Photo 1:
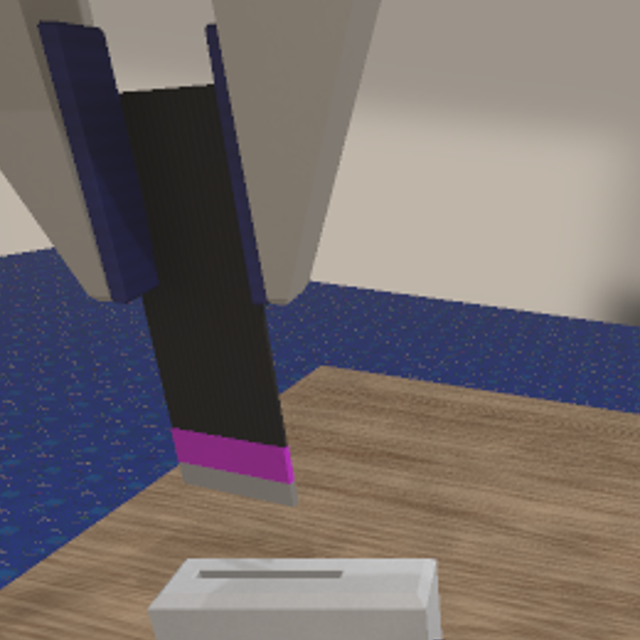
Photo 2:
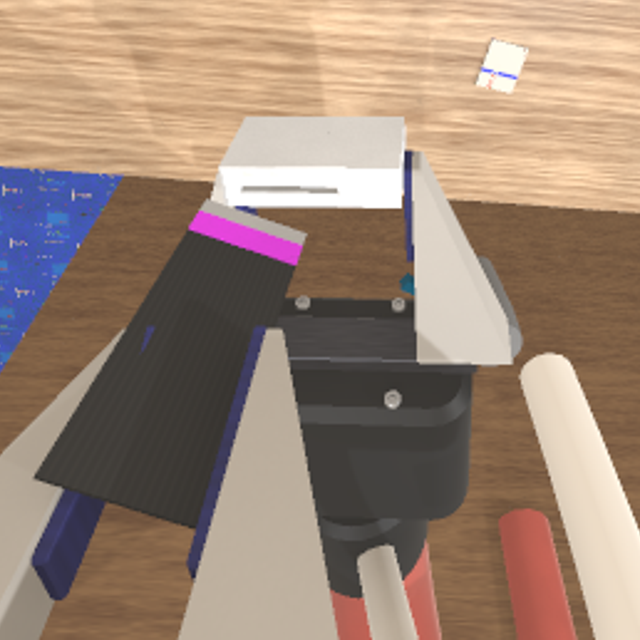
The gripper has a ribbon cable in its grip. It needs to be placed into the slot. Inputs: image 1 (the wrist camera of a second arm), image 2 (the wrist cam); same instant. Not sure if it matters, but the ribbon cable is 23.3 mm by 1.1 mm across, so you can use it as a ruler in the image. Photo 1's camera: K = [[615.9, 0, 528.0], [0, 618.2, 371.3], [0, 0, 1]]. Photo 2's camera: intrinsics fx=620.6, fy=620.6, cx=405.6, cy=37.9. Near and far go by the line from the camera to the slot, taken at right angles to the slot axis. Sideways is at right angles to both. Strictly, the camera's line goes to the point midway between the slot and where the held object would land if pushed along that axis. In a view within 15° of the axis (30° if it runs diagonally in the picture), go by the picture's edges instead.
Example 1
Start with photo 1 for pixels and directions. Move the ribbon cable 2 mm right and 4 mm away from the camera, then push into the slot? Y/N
No. That move goes the wrong way. Tilt the ribbon cable's rear end 3 deg towards the camera, pivoting on its leading end. Twist it 21 deg counterclockwise, as seen from its rear end. Shift the ribbon cable 2 mm right and 4 mm towards the camera. Then guide it straight in.
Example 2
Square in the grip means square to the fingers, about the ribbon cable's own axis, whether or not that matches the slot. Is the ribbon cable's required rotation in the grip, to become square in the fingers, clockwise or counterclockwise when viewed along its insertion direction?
Counterclockwise
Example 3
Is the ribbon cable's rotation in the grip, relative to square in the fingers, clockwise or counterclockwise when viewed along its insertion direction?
Clockwise
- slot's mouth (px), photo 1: (268, 573)
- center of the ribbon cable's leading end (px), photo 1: (239, 492)
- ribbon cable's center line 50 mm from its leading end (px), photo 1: (173, 168)
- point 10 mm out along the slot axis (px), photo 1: (258, 523)
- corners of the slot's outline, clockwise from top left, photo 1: (199, 569), (342, 569), (339, 577), (193, 577)
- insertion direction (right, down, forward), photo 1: [0.00, 0.93, 0.38]
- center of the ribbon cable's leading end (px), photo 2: (256, 218)
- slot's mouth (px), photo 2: (288, 190)
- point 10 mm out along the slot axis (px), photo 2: (278, 218)
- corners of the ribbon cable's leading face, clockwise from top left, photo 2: (206, 198), (307, 233), (305, 237), (205, 202)
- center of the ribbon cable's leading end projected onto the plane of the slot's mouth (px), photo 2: (271, 179)
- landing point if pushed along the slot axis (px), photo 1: (253, 561)
